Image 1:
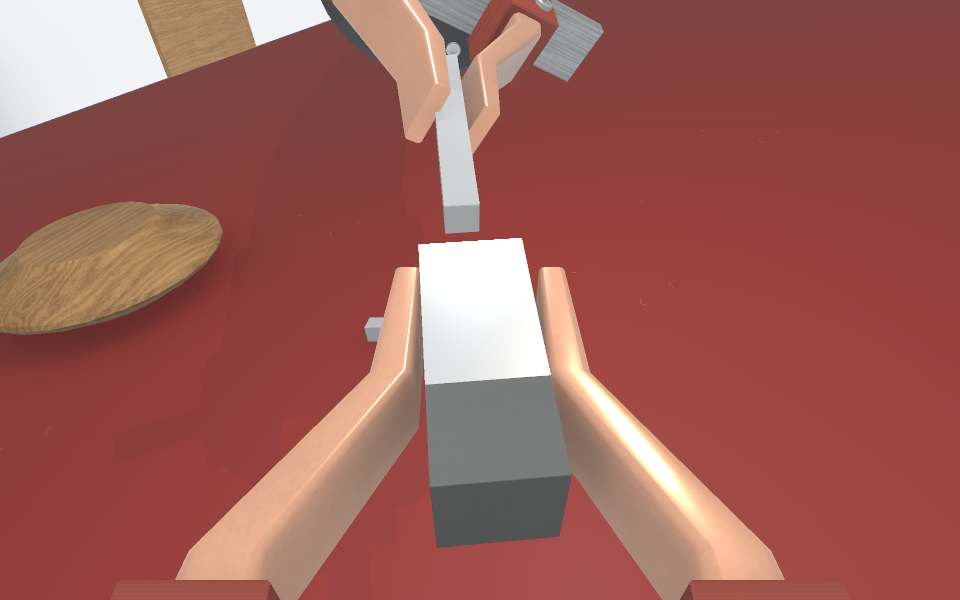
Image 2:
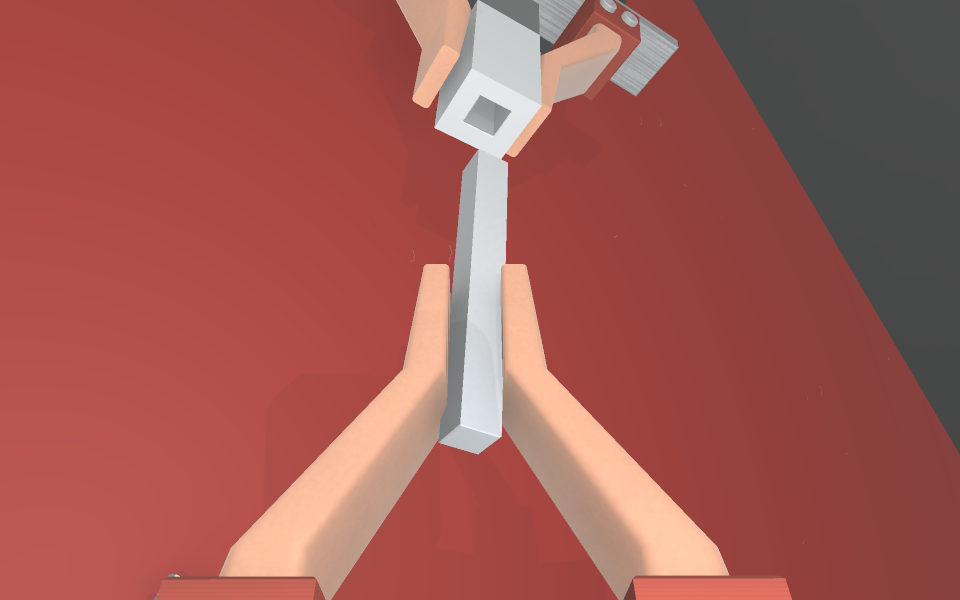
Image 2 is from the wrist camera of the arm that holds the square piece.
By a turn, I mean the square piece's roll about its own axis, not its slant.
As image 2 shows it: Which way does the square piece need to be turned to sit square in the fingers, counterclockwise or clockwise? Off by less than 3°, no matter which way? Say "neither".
counterclockwise

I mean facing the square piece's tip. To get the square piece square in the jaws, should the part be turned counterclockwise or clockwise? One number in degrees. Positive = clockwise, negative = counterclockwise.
+29

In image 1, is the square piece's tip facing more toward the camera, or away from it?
toward

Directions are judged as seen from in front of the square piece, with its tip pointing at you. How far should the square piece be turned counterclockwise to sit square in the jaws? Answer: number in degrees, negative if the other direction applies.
-29

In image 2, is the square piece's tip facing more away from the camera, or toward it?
away

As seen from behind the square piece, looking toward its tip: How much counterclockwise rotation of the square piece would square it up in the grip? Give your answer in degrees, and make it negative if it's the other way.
+29
